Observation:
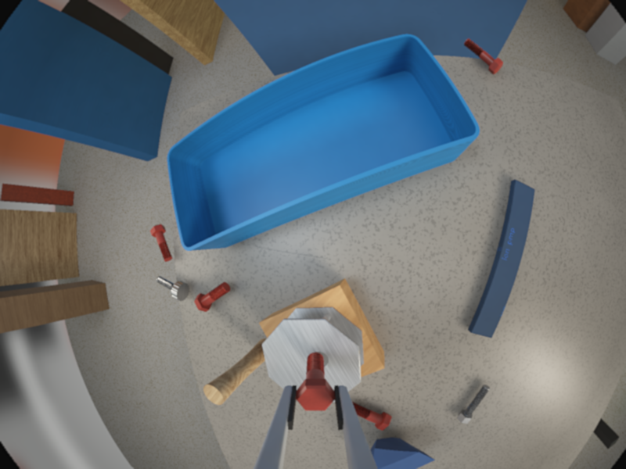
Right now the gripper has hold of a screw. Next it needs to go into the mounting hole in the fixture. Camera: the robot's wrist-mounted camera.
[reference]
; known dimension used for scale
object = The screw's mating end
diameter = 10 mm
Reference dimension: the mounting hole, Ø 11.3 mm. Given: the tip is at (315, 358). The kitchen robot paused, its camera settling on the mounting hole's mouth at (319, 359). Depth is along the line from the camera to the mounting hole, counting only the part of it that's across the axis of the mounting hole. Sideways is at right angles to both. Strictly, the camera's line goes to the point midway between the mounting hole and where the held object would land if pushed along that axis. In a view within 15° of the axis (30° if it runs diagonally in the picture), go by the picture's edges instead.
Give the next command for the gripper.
Tilt the screw's back end 14 deg left and 6 deg away from the camera, pivoting on its tip. Shift the screw 2 mm right. Then guide it straight in.
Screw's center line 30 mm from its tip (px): (315, 388)
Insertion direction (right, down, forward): [0.26, 0.00, 0.97]
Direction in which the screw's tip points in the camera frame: [0.00, 0.00, 1.00]
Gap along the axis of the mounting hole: 1 mm
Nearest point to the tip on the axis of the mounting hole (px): (318, 360)
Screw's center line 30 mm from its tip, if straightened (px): (299, 387)
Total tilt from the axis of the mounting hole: 15 deg
